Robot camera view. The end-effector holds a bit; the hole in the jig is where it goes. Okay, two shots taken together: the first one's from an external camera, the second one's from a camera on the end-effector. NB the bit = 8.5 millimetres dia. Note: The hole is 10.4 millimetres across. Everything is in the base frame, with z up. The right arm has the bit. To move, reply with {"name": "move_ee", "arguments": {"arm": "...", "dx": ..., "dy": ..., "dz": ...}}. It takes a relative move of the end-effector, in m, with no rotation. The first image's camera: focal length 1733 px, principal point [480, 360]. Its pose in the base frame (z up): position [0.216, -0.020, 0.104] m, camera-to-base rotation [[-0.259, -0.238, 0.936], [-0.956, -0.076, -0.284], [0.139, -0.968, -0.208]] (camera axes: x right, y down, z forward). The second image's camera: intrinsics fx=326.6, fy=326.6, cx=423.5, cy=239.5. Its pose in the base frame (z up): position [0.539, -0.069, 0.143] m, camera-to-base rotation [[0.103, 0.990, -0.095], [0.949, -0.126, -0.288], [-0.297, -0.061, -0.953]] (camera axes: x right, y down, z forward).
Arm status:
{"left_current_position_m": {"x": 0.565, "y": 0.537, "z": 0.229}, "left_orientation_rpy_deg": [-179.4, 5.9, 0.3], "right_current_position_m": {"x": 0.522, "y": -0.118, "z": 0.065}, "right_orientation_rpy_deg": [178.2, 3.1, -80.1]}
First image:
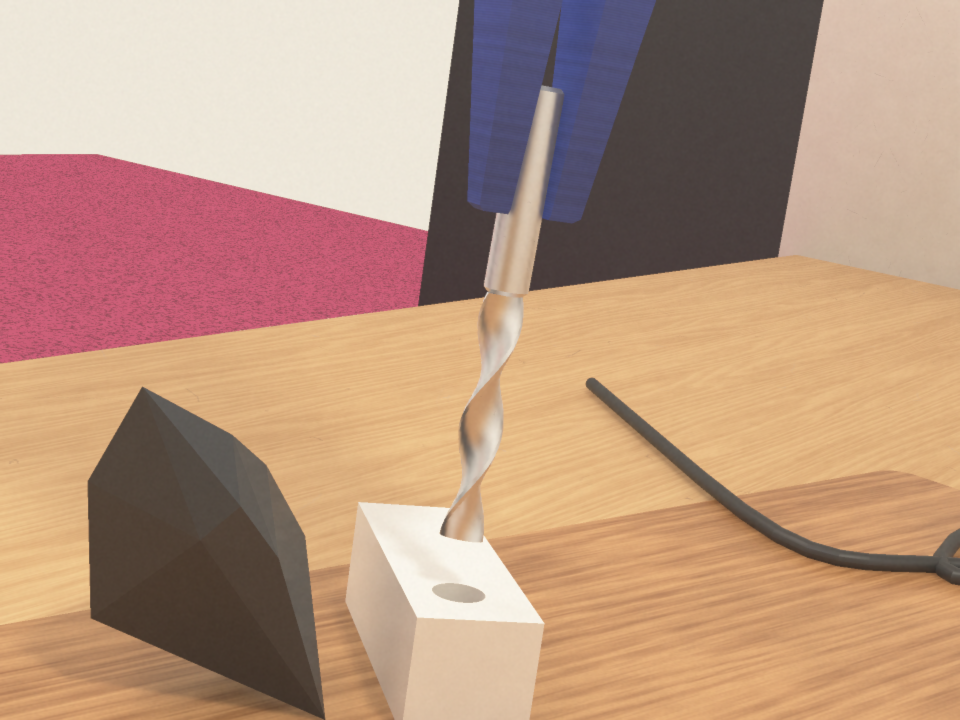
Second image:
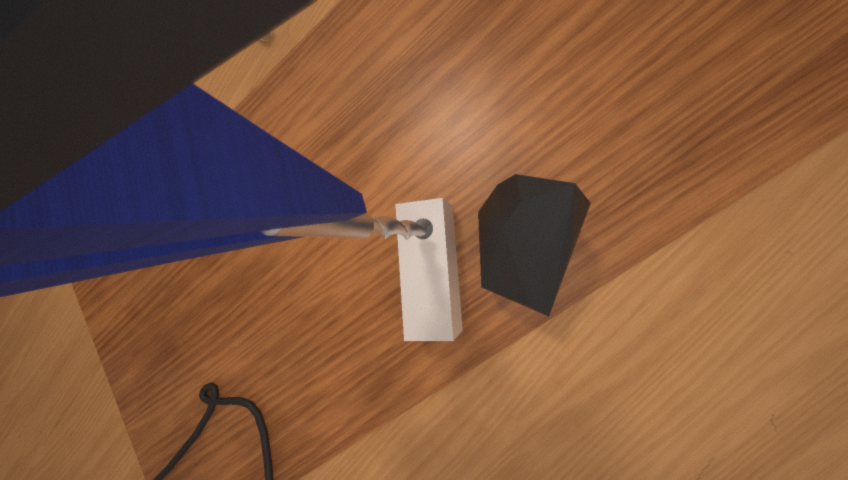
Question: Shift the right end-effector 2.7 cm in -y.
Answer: {"name": "move_ee", "arguments": {"arm": "right", "dx": 0.000, "dy": -0.027, "dz": 0.000}}
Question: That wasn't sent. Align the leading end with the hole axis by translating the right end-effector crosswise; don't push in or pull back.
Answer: {"name": "move_ee", "arguments": {"arm": "right", "dx": -0.002, "dy": 0.000, "dz": 0.000}}
